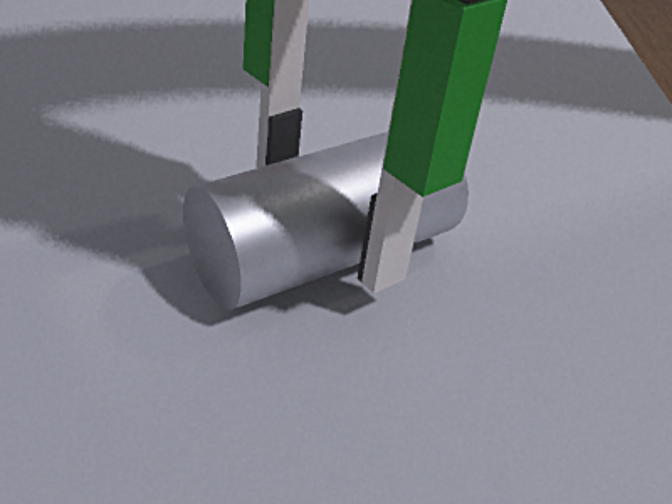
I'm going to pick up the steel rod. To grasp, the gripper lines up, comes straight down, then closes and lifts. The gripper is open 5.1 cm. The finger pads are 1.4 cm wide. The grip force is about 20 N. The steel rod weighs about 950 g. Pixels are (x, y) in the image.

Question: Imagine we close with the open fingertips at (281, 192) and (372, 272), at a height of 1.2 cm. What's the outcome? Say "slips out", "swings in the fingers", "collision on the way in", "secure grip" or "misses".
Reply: secure grip
